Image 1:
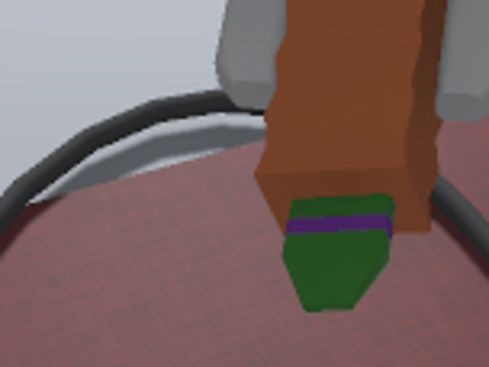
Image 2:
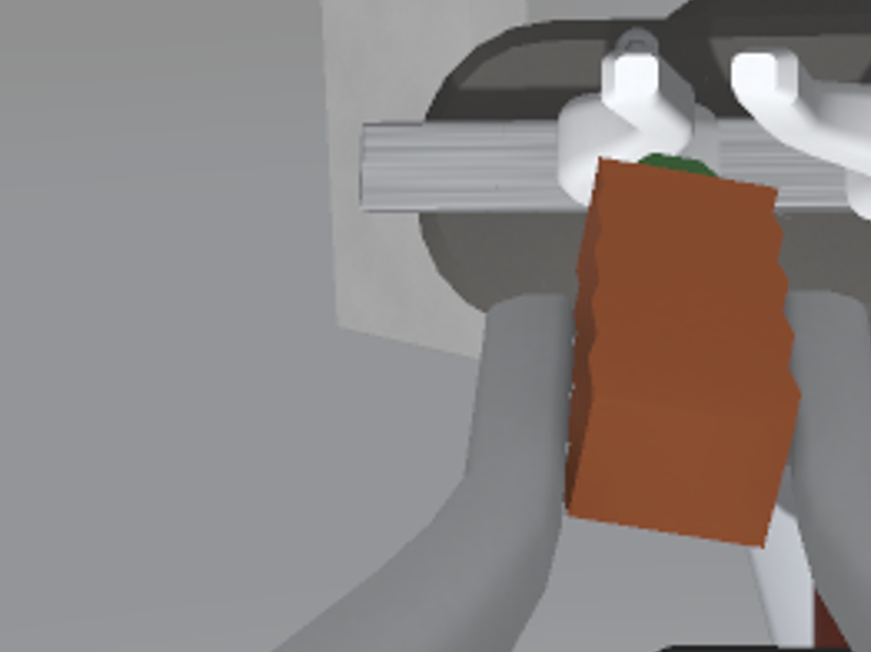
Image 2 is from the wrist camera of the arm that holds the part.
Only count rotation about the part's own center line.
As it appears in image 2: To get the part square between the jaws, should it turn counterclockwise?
yes
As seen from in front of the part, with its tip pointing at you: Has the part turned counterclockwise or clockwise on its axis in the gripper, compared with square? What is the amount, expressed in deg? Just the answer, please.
counterclockwise, 12°
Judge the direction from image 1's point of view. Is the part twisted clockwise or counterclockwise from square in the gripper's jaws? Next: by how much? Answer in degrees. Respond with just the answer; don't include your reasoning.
counterclockwise, 12°
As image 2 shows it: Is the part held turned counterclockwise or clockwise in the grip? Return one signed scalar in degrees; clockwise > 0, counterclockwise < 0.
+12
